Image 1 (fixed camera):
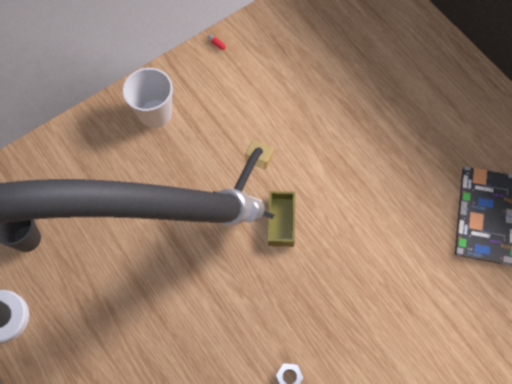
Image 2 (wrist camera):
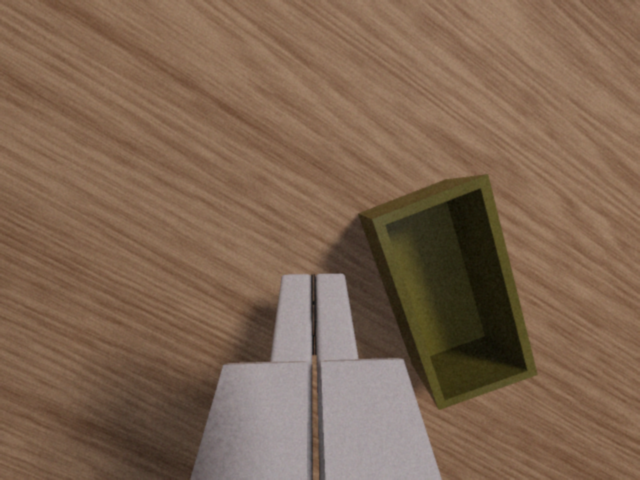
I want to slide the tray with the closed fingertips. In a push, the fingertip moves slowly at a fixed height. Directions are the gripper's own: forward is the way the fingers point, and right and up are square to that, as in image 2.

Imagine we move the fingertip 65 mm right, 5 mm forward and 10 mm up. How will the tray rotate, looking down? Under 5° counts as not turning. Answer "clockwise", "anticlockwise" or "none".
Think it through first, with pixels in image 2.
The push goes from [313, 292] to [459, 266].
In image 2, it goes mostly right.
The center of mass is at [438, 286]. Projected to the push's height, it's at [450, 295].
The push's line passes above the center of mass.
Pushing right, above the center of mass, turns it clockwise.
Answer: clockwise

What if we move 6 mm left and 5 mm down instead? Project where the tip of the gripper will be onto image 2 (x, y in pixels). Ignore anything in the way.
[301, 299]

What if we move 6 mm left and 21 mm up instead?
[297, 256]

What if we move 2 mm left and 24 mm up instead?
[306, 250]
